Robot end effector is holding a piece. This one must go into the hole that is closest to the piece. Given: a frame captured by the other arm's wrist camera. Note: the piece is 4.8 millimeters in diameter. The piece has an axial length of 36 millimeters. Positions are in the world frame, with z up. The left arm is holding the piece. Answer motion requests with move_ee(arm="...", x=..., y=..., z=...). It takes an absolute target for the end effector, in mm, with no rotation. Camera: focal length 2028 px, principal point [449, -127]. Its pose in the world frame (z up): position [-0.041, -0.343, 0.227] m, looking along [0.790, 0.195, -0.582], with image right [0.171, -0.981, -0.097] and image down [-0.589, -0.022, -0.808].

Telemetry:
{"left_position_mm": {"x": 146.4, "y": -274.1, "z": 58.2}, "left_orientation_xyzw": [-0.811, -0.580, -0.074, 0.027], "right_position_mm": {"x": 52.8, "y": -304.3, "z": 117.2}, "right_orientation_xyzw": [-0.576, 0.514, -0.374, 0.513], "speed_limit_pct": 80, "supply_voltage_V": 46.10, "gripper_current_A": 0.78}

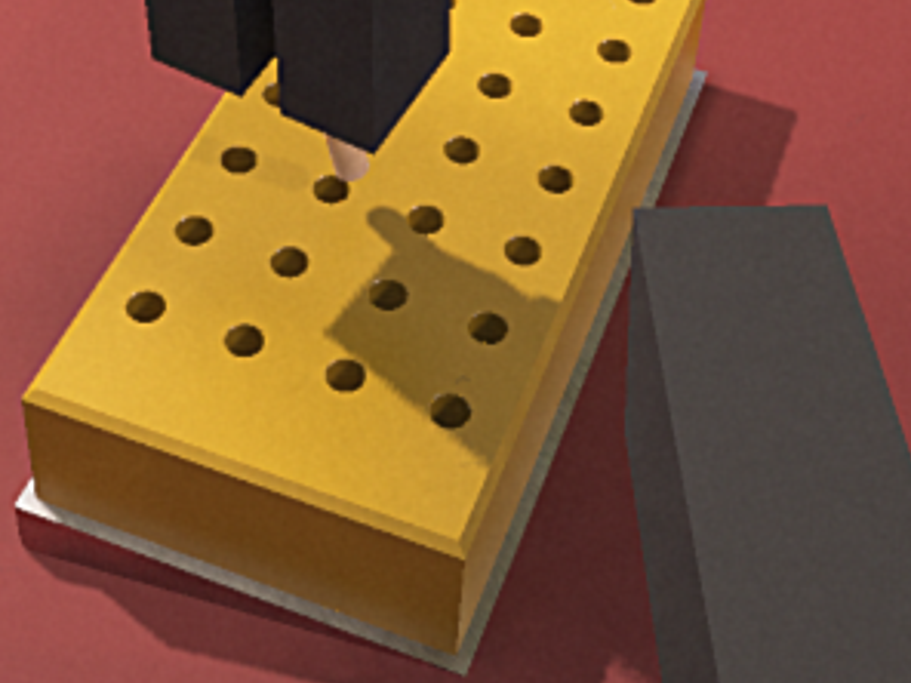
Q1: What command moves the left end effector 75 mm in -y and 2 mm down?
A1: move_ee(arm="left", x=146.4, y=-349.1, z=56.2)
